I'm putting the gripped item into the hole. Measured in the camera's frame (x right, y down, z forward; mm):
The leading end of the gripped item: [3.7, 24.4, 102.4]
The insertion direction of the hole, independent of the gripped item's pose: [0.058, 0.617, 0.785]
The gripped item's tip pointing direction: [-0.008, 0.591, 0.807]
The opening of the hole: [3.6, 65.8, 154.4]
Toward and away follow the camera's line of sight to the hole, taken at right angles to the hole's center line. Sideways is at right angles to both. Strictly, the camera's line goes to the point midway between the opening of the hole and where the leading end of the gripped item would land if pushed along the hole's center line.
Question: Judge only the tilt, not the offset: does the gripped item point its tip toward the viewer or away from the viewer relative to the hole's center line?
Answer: Away
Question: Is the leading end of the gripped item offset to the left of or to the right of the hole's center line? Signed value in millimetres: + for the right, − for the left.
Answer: 4
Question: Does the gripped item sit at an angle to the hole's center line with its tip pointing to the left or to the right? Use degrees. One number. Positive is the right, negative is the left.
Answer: -4
